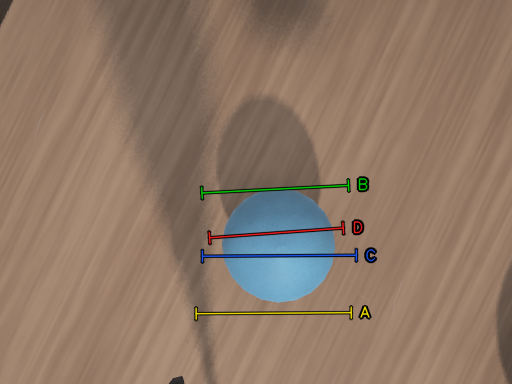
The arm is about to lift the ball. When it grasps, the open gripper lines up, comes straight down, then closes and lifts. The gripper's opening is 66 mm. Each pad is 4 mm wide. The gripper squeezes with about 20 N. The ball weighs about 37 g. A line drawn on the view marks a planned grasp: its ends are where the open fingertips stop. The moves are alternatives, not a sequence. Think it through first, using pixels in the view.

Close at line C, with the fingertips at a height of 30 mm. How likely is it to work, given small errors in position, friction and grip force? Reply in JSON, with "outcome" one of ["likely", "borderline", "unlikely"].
Open fingertips: [202, 256] and [356, 255]
Way in: clear.
The fingers overlap it by 19 mm from their tips.
Width at the pads: 46 mm
Once gripped, the pads press on it about 15° from head-on.
Weight: about 37 g
Center of mass: [278, 244], 4 mm horizontally from the middle of where it's gripped
The pads can hold that.
Answer: {"outcome": "likely"}

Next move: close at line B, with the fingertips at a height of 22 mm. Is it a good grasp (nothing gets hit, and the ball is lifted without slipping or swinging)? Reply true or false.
Open fingertips: [201, 192] and [348, 185]
Way in: clear.
The fingers overlap it by 13 mm from their tips.
They meet a corner or a slope.
That's too steep for friction to hold.
Answer: false

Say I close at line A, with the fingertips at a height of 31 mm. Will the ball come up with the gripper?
Open fingertips: [196, 313] and [351, 312]
Way in: clear.
Between the pads: nothing. They close 3 mm to the side of it.
Answer: No.
